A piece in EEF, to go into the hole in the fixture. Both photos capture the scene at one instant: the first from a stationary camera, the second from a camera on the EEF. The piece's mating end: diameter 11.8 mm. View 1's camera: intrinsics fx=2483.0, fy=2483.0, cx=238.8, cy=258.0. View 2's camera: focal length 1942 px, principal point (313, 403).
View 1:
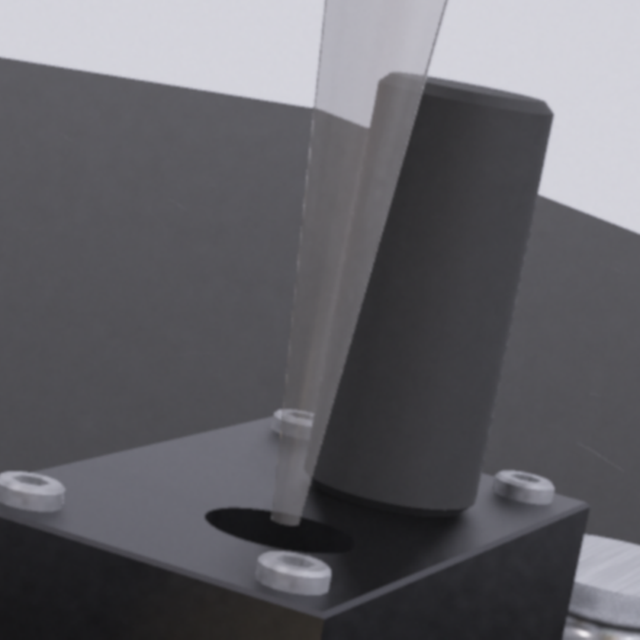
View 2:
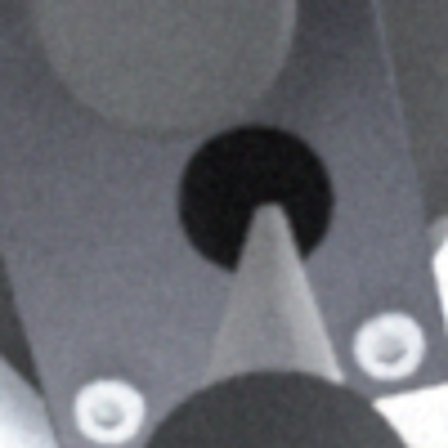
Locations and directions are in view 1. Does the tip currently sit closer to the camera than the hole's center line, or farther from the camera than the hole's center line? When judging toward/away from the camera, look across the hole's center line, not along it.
Closer
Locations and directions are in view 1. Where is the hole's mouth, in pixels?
(280, 530)
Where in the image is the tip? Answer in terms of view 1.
(284, 521)
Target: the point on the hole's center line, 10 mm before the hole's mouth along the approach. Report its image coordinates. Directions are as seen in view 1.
(301, 418)
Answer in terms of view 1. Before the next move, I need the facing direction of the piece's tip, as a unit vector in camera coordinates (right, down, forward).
[-0.18, 0.97, 0.13]
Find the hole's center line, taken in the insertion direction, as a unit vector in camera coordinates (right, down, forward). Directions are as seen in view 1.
[-0.18, 0.97, 0.13]
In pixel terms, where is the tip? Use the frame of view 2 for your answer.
(269, 218)
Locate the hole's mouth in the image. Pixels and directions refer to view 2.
(255, 201)
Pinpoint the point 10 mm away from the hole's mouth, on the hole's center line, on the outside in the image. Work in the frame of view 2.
(255, 237)
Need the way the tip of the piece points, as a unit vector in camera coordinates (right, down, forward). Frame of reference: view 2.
[-0.03, -0.38, 0.92]
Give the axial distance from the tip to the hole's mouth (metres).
0.0012
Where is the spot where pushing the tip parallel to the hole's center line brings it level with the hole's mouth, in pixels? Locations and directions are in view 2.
(269, 214)
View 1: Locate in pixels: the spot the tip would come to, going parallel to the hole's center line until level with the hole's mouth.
(282, 534)
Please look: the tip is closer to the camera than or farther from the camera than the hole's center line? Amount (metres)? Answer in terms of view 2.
0.0011 m farther
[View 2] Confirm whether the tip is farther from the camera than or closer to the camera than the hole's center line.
Farther
